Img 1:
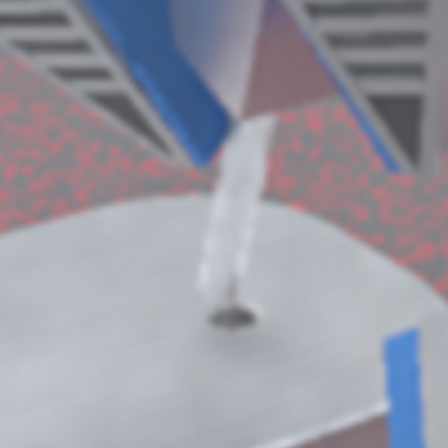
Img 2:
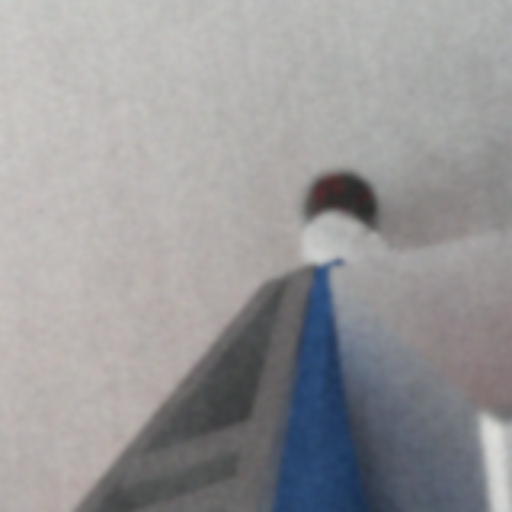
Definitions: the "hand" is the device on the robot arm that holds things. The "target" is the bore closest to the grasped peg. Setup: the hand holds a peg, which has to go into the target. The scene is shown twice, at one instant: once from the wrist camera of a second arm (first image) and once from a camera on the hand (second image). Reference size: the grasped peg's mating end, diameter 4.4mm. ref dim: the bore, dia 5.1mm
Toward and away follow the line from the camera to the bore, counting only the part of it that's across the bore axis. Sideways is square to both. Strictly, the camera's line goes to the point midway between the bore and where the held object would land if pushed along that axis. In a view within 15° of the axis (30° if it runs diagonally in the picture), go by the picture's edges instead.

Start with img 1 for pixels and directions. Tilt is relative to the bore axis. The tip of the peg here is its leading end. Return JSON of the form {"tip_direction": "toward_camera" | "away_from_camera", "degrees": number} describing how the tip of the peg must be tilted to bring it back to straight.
{"tip_direction": "toward_camera", "degrees": 18}
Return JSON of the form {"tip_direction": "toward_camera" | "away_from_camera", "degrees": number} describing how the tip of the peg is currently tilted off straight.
{"tip_direction": "away_from_camera", "degrees": 18}
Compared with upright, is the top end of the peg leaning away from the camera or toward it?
toward
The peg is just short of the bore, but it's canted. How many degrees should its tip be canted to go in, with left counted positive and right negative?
-9°
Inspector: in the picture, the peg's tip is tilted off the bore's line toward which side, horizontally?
Left
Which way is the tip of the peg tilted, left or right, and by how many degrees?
Left, 9 degrees
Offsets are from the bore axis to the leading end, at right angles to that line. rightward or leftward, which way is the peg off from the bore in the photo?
leftward
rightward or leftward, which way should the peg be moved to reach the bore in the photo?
rightward
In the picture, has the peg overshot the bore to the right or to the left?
It has overshot to the left.
